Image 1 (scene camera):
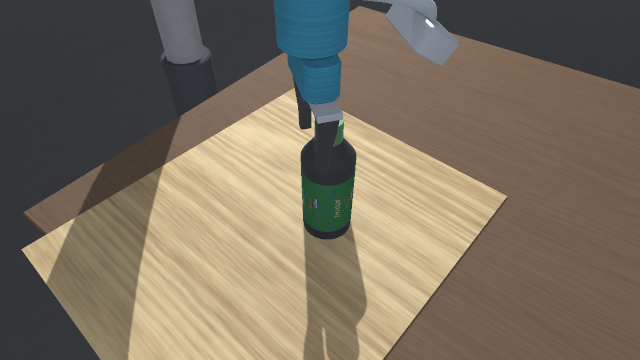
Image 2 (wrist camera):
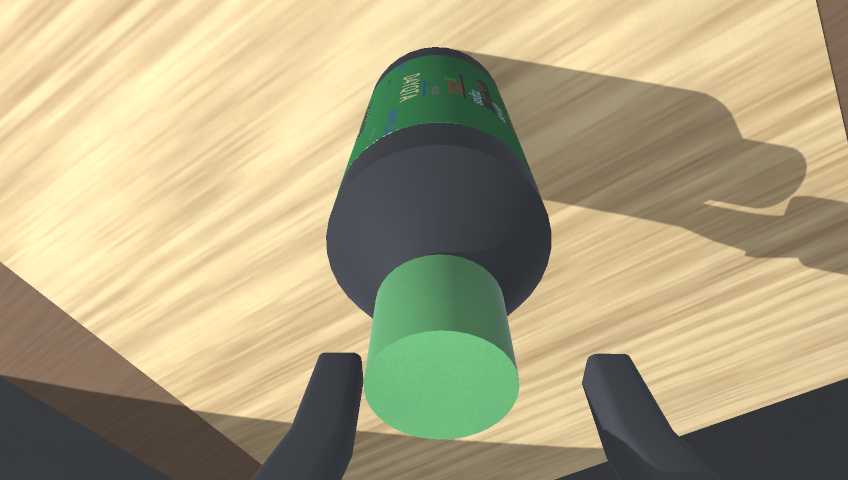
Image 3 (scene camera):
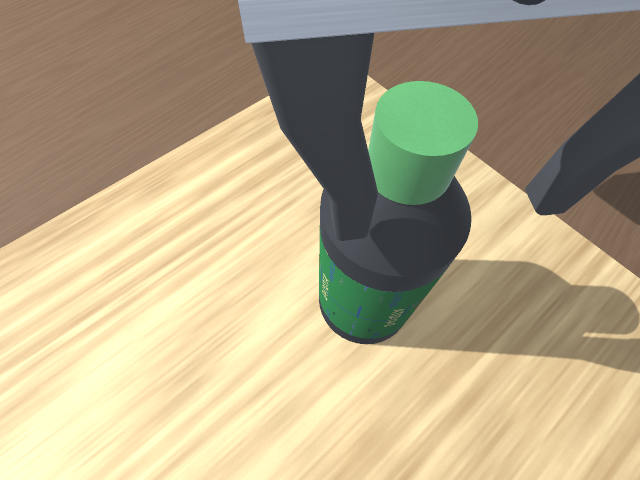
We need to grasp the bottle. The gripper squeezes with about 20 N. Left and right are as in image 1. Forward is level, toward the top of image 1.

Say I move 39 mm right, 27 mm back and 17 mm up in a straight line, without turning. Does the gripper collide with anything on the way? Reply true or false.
true
